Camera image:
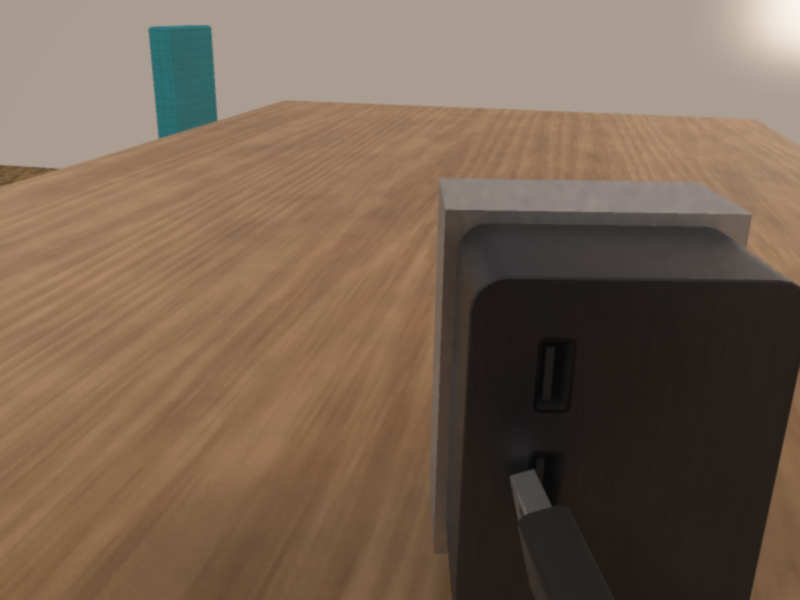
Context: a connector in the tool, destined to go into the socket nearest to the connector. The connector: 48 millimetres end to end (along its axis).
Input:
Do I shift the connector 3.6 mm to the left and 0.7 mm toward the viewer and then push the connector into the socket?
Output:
Not yet. That move goes the wrong way. Swing the connector's tail end 7 degrees to the left and 8 degrees toward the viewer, pivoting on its tip. Turn it 14 degrees clockwise, as seen from its tail end. Shift the connector 3.6 mm to the right and 0.7 mm toward the viewer. Then guide it straight in.

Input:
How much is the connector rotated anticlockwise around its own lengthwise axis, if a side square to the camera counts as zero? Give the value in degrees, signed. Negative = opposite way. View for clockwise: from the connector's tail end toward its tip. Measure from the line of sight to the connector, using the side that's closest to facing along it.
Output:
-10
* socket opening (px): (544, 485)
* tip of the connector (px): (526, 497)
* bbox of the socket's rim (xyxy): [527, 454, 562, 515]
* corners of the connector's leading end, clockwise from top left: (509, 475), (534, 468), (543, 519), (519, 525)
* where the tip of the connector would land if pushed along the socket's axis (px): (525, 493)
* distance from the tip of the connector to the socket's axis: 3.7 mm
